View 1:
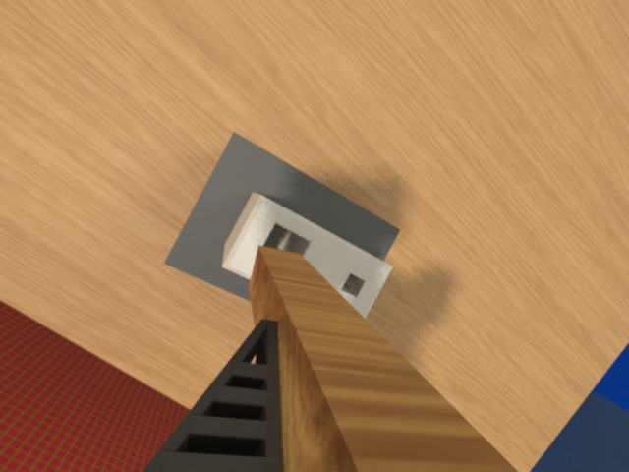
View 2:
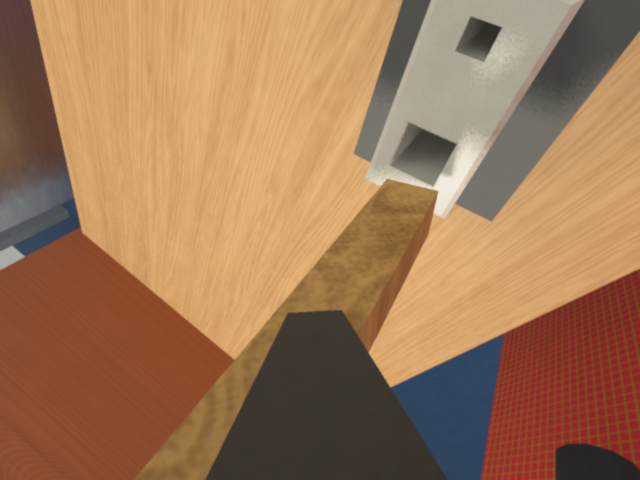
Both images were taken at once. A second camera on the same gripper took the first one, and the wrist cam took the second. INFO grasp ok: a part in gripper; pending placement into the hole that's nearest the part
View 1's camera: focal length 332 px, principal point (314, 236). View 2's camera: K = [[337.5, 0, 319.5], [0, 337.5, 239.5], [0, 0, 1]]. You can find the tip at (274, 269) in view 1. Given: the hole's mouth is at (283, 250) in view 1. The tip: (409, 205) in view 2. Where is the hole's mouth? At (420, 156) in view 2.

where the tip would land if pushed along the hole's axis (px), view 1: (267, 256)
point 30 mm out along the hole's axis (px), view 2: (389, 197)
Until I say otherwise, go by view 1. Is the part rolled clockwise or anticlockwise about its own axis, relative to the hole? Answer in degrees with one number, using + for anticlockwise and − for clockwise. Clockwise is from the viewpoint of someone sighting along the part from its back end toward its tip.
14.6
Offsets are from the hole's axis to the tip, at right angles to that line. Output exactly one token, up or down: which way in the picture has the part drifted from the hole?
down
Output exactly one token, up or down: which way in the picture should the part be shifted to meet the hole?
up
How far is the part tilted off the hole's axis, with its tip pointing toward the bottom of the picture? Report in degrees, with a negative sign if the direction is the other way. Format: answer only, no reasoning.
0.0
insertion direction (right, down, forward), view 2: [0.49, -0.54, 0.68]
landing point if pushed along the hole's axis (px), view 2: (429, 174)
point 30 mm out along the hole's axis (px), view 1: (297, 267)
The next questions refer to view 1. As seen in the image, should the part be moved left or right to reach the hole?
Right
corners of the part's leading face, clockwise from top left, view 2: (390, 180), (435, 191), (426, 229), (385, 217)
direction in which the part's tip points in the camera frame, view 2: [0.49, -0.54, 0.68]
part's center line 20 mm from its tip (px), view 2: (384, 243)
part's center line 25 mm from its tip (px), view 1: (285, 292)
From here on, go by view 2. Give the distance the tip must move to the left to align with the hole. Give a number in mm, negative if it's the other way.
3.9
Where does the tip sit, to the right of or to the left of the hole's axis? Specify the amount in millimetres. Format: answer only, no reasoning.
3.9 mm right
